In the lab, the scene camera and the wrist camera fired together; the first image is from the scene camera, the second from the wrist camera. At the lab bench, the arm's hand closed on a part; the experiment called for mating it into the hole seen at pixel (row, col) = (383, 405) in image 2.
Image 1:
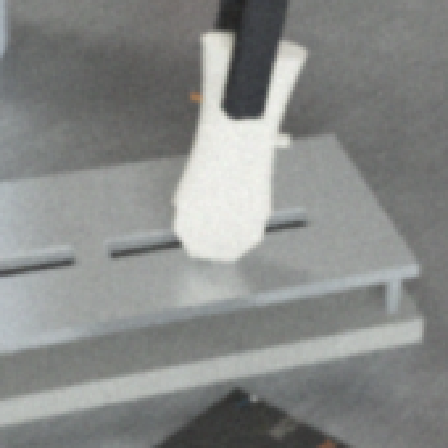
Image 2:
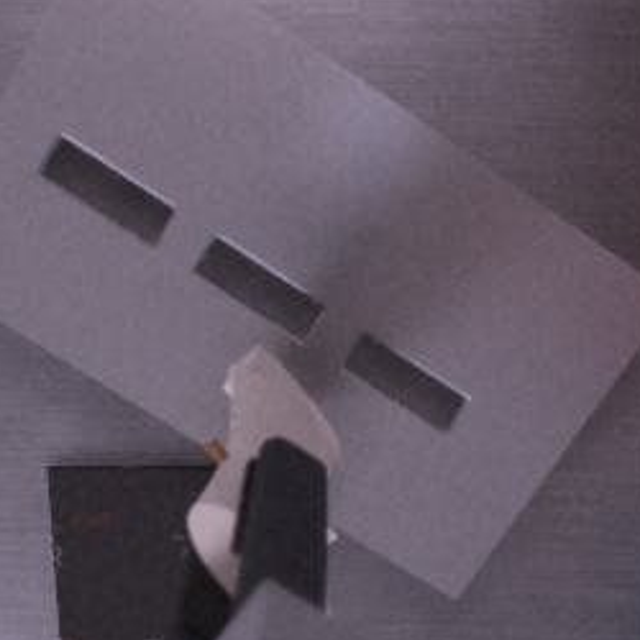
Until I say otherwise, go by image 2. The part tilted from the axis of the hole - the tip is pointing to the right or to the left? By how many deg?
1° right

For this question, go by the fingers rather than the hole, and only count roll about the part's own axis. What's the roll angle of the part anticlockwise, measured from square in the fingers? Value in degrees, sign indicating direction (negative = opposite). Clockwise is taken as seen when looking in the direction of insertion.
-16

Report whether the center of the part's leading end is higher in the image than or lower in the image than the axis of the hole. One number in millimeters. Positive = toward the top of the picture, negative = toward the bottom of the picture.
0

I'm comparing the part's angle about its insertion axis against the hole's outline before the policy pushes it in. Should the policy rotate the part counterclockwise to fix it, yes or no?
Yes.

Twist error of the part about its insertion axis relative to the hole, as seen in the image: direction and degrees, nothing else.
clockwise 19°

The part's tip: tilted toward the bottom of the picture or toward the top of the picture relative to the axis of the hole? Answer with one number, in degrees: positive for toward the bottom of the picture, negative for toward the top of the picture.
-11

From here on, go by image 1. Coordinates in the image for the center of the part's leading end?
[212, 254]

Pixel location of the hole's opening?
[267, 222]

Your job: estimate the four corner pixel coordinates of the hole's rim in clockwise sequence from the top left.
[221, 222], [303, 208], [312, 223], [229, 237]

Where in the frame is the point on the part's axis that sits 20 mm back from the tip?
[223, 202]

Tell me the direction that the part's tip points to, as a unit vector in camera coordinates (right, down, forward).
[-0.27, 0.78, 0.56]

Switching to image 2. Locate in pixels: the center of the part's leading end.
[287, 384]

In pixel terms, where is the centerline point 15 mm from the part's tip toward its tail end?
[283, 412]

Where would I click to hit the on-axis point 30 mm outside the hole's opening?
[421, 410]

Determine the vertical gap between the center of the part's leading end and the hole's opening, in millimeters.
1

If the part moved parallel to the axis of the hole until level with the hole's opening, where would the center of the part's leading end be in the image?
[287, 384]

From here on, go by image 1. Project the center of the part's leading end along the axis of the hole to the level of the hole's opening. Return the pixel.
[212, 258]

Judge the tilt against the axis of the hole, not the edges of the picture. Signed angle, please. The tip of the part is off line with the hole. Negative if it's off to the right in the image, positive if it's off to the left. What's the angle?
8°

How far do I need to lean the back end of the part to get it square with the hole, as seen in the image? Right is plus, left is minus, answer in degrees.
-8°

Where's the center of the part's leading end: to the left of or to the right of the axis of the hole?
Left

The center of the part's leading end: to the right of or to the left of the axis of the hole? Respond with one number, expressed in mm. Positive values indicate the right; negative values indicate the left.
-15
